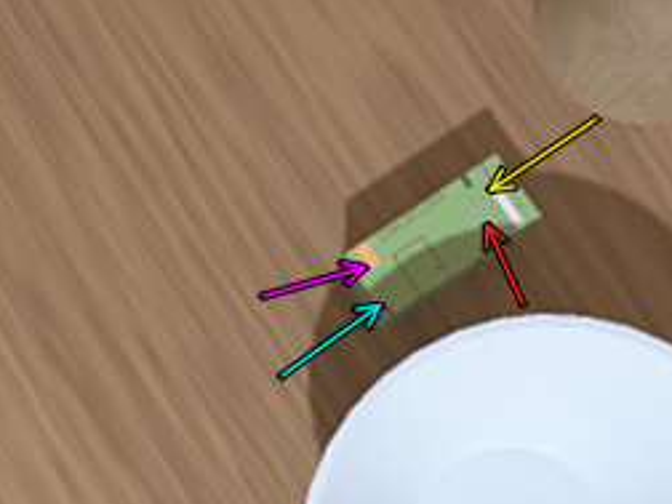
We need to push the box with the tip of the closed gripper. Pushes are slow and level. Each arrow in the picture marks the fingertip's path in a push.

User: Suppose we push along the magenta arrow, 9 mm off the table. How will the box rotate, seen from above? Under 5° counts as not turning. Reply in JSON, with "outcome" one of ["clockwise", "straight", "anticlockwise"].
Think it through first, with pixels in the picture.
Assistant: The push goes from (262, 296) to (364, 267).
In the picture, it goes mostly right.
The center of mass is at (437, 245).
The push's line passes through the center of mass.
Pushing right, through the center of mass, slides it with almost no turn.
Answer: {"outcome": "straight"}
